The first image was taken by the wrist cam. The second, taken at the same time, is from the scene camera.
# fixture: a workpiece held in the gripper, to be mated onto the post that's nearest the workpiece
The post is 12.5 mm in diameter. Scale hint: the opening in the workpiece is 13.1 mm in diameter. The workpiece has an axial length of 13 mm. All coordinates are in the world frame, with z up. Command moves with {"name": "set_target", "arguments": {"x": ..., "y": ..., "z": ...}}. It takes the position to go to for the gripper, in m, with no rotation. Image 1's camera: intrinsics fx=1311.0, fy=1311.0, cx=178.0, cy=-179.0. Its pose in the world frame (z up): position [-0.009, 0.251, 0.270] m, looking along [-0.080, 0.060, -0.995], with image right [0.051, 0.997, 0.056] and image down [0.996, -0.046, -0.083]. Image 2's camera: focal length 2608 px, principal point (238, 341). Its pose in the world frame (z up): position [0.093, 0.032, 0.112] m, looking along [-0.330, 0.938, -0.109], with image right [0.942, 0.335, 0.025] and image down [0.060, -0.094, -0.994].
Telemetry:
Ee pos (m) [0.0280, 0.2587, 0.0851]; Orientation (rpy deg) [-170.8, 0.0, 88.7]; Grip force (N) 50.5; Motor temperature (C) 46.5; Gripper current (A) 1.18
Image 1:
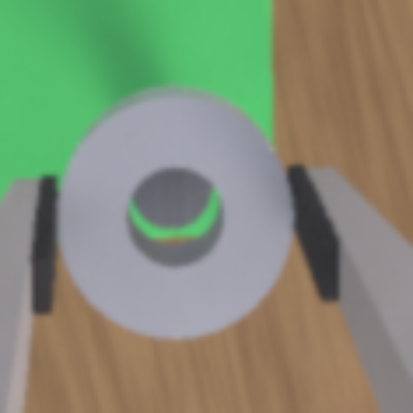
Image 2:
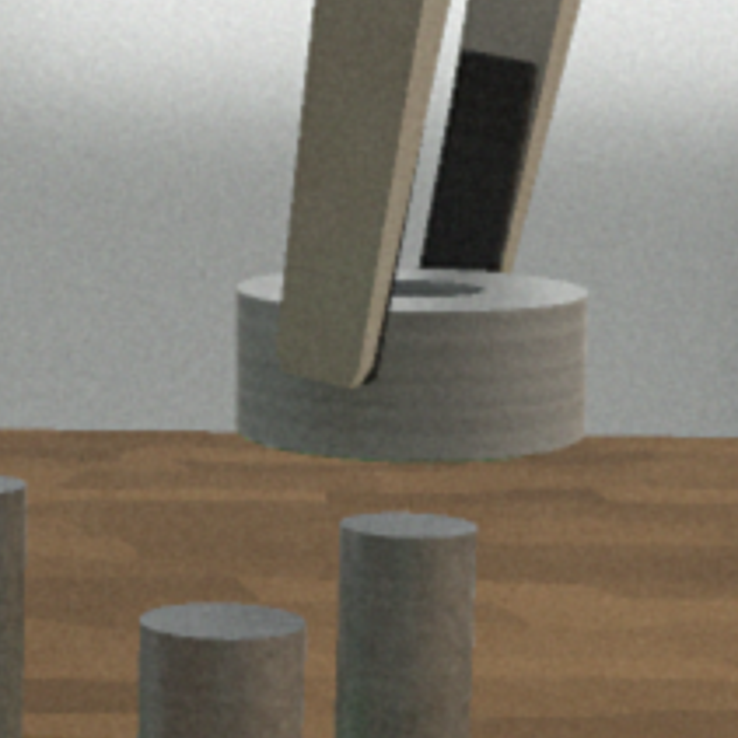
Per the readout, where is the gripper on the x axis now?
0.0280 m

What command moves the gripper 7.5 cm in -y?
{"name": "set_target", "arguments": {"x": 0.0280, "y": 0.1837, "z": 0.0851}}

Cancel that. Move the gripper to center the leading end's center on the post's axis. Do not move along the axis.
{"name": "set_target", "arguments": {"x": 0.0282, "y": 0.2588, "z": 0.0851}}
